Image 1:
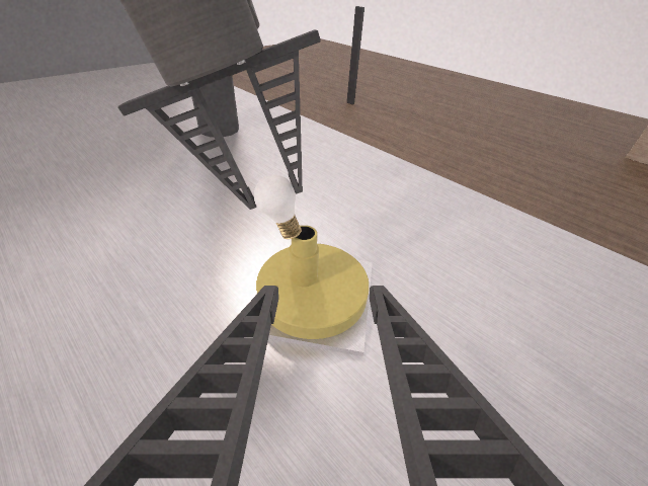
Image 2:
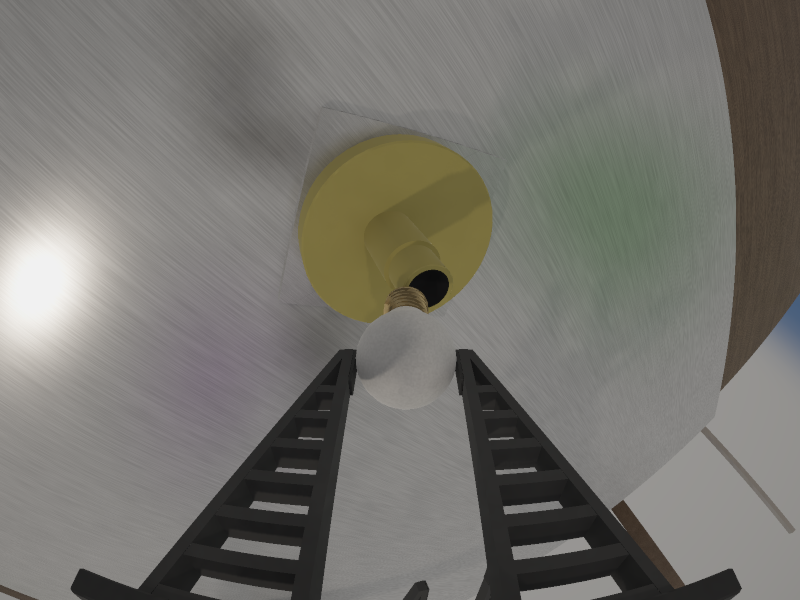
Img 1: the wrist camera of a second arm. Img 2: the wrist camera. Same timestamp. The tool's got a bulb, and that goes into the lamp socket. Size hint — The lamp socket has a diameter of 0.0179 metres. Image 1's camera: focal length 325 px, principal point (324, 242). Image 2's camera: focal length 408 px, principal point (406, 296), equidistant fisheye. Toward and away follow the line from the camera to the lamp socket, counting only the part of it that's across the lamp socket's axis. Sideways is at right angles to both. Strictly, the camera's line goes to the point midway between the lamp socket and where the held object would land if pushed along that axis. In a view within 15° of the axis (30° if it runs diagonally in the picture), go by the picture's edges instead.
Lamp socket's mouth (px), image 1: (304, 232)
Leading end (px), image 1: (292, 233)
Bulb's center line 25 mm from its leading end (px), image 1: (280, 208)
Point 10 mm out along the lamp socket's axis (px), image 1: (304, 223)
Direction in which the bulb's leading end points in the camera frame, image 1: [0.30, 0.77, 0.57]
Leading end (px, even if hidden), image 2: (406, 304)
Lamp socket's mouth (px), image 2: (428, 289)
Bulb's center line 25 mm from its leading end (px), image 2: (406, 339)
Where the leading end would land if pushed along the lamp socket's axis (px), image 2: (403, 300)
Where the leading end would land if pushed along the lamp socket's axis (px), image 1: (292, 236)
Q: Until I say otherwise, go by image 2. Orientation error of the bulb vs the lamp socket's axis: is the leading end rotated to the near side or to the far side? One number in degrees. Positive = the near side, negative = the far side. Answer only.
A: -16
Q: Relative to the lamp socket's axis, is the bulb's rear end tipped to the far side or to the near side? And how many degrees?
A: 16° to the near side
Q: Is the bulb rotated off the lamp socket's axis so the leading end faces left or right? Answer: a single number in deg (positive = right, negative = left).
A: 13
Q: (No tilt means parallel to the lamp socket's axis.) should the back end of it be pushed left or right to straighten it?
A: right
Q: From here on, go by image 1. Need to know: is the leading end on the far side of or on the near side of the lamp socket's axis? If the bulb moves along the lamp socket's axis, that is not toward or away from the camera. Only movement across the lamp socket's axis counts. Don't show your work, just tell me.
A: Near side
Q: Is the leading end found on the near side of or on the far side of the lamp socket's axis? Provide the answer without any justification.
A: Near side
